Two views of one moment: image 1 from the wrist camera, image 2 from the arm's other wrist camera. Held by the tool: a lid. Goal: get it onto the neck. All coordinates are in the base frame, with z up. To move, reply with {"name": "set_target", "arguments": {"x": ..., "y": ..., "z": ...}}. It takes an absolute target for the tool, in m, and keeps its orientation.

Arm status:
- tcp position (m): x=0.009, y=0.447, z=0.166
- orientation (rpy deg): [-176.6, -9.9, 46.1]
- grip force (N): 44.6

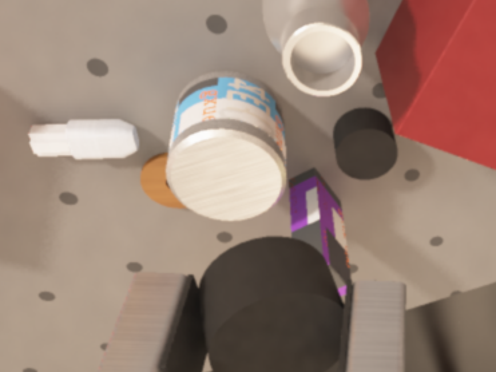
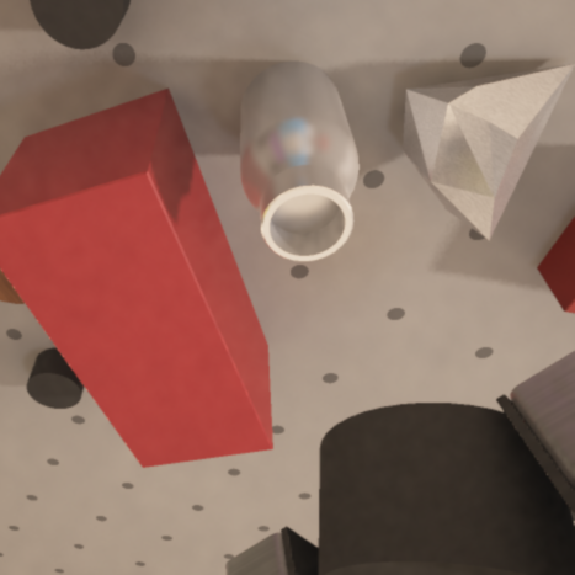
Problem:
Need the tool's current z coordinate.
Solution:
0.166 m
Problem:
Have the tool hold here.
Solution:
{"name": "set_target", "arguments": {"x": 0.009, "y": 0.447, "z": 0.166}}
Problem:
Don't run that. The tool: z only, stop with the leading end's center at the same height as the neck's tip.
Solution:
{"name": "set_target", "arguments": {"x": 0.009, "y": 0.447, "z": 0.082}}
